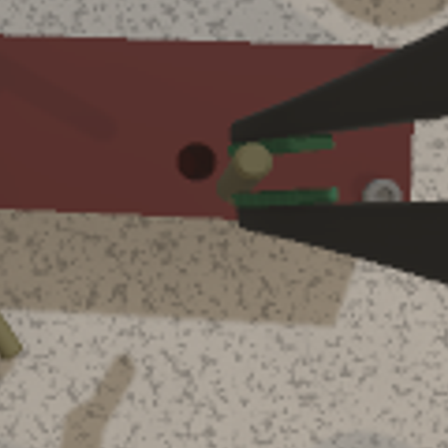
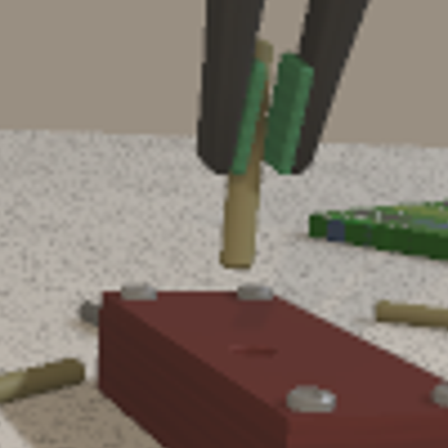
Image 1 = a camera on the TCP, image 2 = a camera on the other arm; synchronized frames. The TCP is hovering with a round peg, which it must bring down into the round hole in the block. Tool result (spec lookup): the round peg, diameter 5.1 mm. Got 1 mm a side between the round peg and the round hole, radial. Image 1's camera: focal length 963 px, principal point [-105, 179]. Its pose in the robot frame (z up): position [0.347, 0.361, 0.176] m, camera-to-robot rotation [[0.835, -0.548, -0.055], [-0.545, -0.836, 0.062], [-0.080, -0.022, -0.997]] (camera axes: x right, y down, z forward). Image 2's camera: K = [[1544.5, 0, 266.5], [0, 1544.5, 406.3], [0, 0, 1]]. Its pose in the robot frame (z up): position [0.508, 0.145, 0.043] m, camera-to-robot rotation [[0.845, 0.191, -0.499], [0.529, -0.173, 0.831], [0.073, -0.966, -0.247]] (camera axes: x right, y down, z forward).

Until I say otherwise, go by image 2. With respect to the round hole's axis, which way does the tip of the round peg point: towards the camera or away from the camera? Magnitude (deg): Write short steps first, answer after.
If it were straight, the round peg would be seen about 81° from end-on
It's seen about 92° from end-on
Its tail end leans 92 - 81 = 11° away from the camera, so its tip points towards the camera
Answer: 11° towards
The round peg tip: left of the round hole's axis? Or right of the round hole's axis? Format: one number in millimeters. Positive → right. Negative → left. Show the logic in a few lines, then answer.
Tip at [236, 269], round hole at [252, 350]
Gap along the axis ≈ 13.3 mm
Pushed straight in, it lands at [230, 355]
Its miss has a component of 22.3 px left
Scale that way ≈ 6.51 px/mm
Offset = 22.3 / 6.51 = 3.4 mm
Answer: -3.4
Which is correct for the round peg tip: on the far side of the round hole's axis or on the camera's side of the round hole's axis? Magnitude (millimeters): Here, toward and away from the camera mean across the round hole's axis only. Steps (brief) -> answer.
Image 2: tip at [236, 269], round hole at [252, 350]
Image 1: tip at [231, 188], round hole at [196, 162]
Let g be the gap along the axis, d the offset away from image 2's camera, and s the offset to the right in image 2
s ≈ -3.4 mm
In image 2 it looks 11.9 mm out along the axis: 0.98 g + 0.21 d = 11.9
In image 1 it looks 4.9 mm out along the axis: 0.22 g - 0.8 d + 0.55 s = 4.9
Solving: g = 13.2 mm, d = -4.8 mm
Answer: 4.8 mm to the camera's side
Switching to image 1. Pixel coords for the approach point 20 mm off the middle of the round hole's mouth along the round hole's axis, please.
[224, 157]
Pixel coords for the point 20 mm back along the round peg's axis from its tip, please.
[243, 174]
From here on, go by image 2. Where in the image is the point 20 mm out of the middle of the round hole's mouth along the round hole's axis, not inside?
[262, 222]
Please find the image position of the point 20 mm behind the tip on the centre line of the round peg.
[248, 135]
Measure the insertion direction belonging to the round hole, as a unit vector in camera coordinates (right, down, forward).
[-0.07, 0.97, 0.25]
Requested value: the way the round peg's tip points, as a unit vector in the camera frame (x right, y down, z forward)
[-0.09, 0.99, 0.05]
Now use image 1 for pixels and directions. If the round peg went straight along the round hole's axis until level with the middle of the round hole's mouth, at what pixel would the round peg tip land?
[212, 189]
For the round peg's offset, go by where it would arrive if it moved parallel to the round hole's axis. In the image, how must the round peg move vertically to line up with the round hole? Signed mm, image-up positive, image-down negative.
+5.1 mm
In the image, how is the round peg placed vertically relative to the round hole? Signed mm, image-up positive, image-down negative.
-5.1 mm
